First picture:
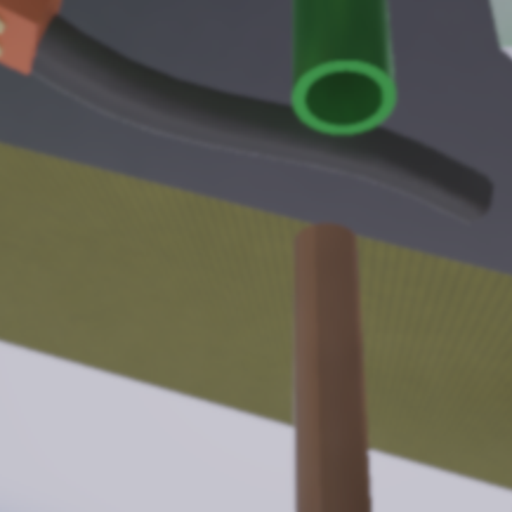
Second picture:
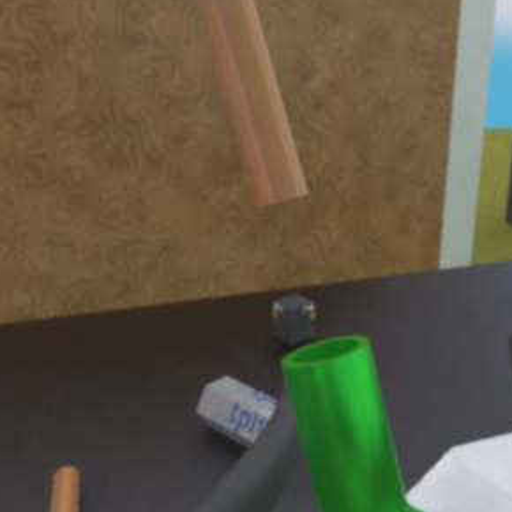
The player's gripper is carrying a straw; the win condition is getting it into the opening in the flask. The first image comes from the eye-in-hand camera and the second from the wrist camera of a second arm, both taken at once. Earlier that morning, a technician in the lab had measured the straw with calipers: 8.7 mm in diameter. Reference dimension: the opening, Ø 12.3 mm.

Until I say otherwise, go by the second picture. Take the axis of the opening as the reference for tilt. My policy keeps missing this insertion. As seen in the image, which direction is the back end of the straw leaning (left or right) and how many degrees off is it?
Left, 2 degrees

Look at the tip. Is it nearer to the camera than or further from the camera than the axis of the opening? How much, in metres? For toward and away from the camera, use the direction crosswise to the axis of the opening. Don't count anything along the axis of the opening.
Nearer, 0.004 m

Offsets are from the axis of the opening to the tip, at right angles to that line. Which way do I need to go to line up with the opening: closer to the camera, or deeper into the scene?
Deeper into the scene.

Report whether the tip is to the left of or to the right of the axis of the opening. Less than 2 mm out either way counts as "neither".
neither
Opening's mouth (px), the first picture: [344, 99]
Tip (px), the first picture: [325, 242]
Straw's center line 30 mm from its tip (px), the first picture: [331, 455]
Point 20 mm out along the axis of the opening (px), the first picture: [348, 203]
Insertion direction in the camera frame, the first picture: [-0.02, -0.86, 0.51]
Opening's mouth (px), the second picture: [325, 350]
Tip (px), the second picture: [282, 200]
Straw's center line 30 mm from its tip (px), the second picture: [230, 20]
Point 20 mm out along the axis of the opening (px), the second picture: [298, 242]
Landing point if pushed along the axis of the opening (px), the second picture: [321, 357]
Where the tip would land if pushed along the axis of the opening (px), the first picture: [321, 90]
